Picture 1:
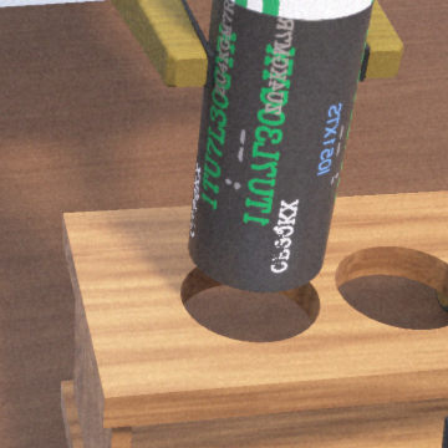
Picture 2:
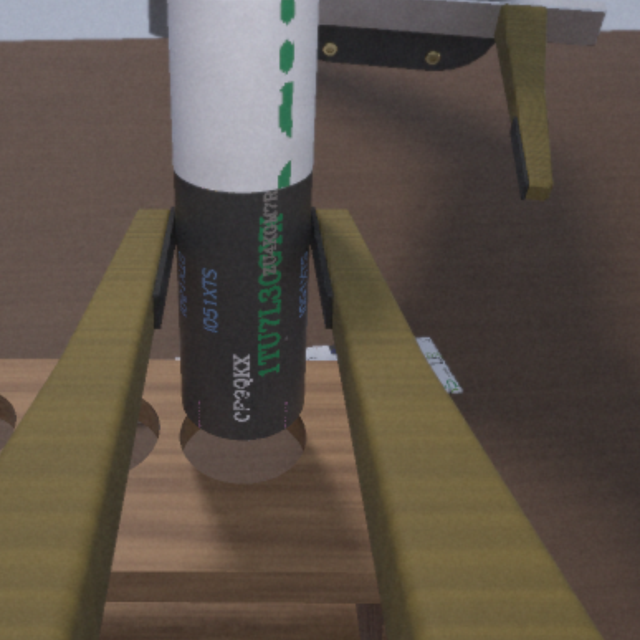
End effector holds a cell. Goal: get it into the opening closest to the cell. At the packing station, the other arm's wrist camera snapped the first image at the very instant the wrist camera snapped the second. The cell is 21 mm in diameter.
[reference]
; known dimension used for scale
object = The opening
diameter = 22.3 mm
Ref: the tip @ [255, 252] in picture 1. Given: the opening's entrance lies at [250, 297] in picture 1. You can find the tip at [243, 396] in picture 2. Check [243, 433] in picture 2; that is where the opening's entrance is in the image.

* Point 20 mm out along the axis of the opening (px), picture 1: [265, 190]
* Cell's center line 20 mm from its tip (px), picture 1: [271, 140]
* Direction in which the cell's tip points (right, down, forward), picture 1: [-0.04, 0.78, 0.62]
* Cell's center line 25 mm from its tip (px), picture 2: [243, 268]
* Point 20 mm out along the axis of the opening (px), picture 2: [243, 337]
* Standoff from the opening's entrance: 8.3 mm
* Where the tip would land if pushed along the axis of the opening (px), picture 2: [243, 435]
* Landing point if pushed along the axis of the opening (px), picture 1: [249, 295]
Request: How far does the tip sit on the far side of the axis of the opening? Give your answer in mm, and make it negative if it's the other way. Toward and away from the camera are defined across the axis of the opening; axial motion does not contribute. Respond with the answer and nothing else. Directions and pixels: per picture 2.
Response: -0.5
